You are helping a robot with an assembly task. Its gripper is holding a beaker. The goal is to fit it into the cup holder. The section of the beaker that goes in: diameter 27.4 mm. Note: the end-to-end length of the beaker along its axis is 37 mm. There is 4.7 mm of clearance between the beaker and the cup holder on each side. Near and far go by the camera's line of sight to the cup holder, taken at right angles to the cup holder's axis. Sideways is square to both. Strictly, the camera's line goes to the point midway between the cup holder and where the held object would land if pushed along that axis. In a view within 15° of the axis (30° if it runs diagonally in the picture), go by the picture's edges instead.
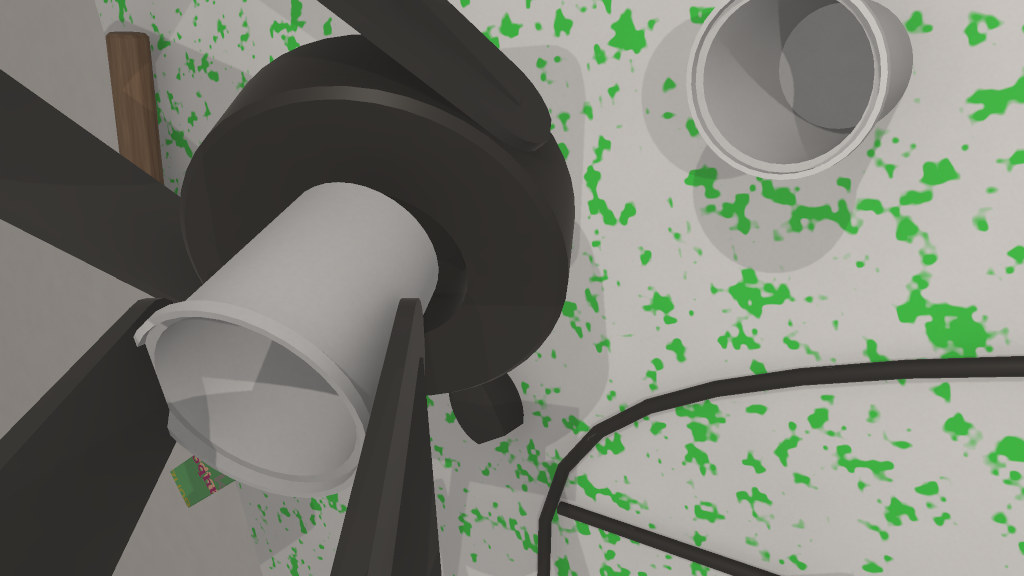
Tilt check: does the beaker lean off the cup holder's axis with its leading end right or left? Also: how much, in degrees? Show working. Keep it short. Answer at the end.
Leading end at (361,253)
30 mm back along its center line: (273,375)
If it were straight, that would be at (307,386)
The difference has a component of 36.1 px left
At about 7.25 px/mm, that's 36.1 / 7.25 = 5.0 mm
Its back end leans asin(5.0 / 30) = 10° that way, so its leading end points right
Final answer: right, 10 degrees

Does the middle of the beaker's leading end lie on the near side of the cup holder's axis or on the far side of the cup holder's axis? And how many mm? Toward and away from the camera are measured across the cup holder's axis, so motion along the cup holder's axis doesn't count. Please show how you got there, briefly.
Leading end at (361,253), cup holder at (373,269)
Gap along the axis ≈ 13.7 mm
Pushed straight in, it lands at (381,205)
Its miss has a component of 62.5 px to the near side
Scale that way ≈ 4.04 px/mm
Offset = 62.5 / 4.04 = 15.5 mm
Final answer: near side, 15.5 mm

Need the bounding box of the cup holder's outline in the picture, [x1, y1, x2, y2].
[280, 190, 467, 338]

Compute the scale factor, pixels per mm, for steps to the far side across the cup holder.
3.8

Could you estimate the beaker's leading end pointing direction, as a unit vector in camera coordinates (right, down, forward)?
[0.28, -0.61, 0.74]

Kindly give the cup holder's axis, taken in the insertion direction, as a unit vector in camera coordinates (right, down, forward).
[0.12, -0.65, 0.75]
